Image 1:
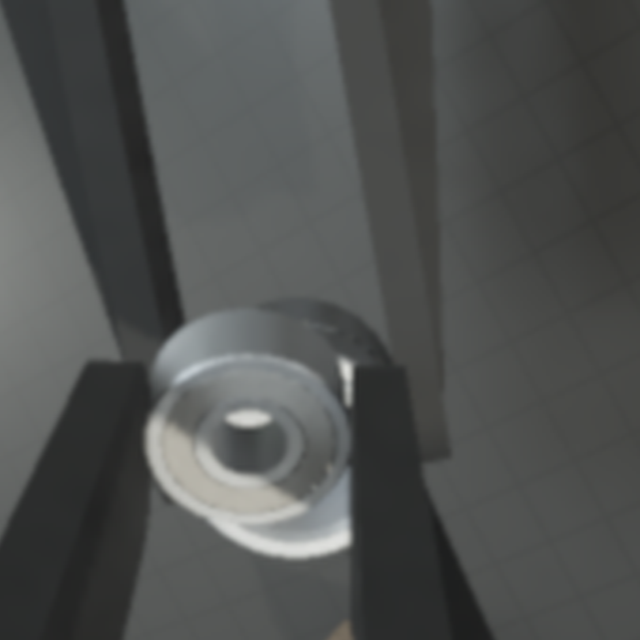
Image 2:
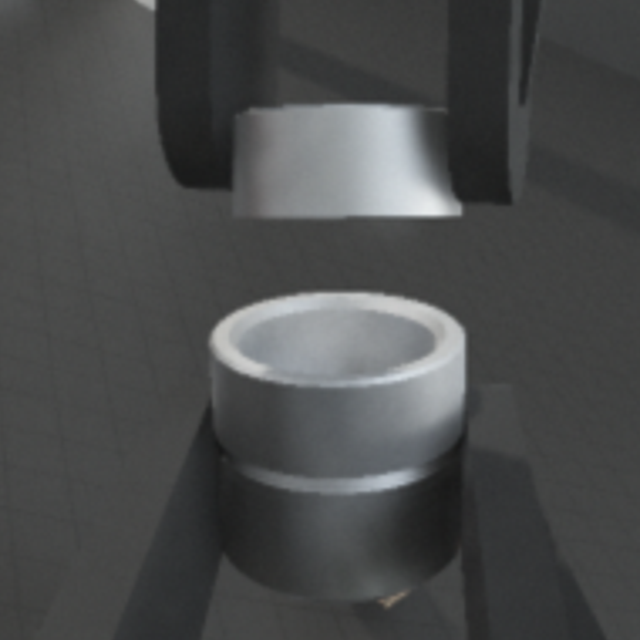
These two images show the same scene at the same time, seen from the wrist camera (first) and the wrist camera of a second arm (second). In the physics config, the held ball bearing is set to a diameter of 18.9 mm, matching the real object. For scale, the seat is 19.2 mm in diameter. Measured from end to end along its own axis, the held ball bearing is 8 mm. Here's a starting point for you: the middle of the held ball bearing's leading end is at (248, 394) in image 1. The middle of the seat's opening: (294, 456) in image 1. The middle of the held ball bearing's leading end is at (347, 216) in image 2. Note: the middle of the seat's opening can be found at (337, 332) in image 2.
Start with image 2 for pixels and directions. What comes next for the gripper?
Swing the held ball bearing's rear end 15° to the near side, pivoting on its leading end. Shift the held ball bearing 1.1 mm left and 12.5 mm to the far side. Then guide it straight in.
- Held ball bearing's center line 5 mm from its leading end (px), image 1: (248, 423)
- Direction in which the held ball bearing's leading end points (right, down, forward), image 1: [-0.07, -0.31, 0.95]
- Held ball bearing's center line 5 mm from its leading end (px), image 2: (347, 156)
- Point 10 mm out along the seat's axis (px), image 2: (335, 233)
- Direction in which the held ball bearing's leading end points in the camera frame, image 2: [0.01, 1.00, -0.09]
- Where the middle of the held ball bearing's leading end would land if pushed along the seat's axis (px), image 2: (350, 383)
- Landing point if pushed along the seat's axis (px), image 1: (256, 351)

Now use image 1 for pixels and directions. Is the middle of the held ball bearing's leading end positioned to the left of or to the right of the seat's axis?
Left

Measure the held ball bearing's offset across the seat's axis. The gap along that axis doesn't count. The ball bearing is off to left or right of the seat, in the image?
Left
